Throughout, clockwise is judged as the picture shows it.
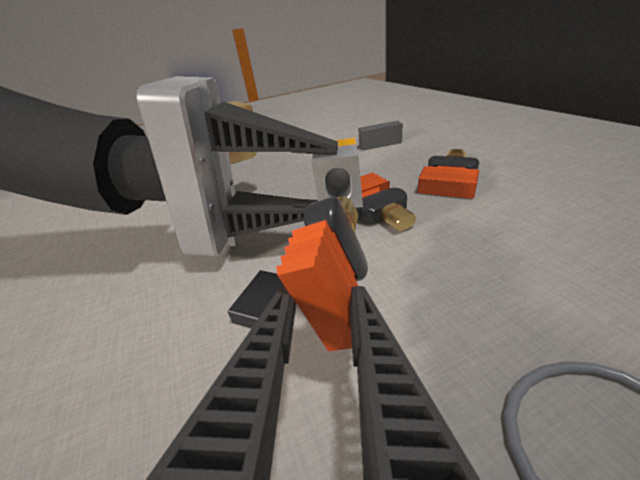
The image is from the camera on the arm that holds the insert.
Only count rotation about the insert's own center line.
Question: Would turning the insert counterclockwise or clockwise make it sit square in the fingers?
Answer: Clockwise

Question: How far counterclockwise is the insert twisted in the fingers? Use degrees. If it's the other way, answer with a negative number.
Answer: 26
